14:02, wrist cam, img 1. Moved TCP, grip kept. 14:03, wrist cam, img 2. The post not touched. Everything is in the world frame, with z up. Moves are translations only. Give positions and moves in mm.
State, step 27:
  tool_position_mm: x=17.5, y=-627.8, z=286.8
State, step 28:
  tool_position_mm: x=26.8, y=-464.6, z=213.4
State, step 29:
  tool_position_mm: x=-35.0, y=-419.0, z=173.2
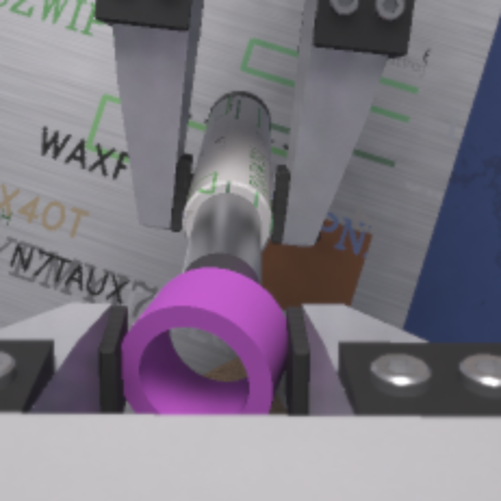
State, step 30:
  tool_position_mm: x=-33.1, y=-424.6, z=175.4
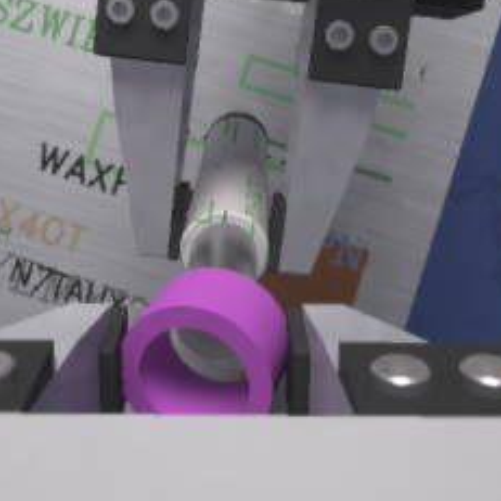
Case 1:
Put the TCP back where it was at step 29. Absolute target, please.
x=-35.0, y=-419.0, z=173.2
